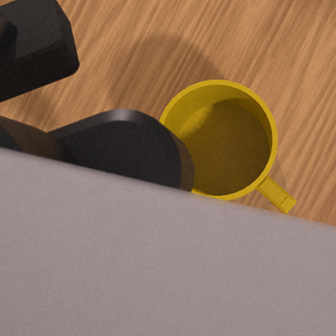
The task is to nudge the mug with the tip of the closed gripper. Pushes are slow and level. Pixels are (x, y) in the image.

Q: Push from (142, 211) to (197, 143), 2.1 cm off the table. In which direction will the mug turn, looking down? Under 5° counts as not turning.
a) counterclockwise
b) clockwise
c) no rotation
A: b
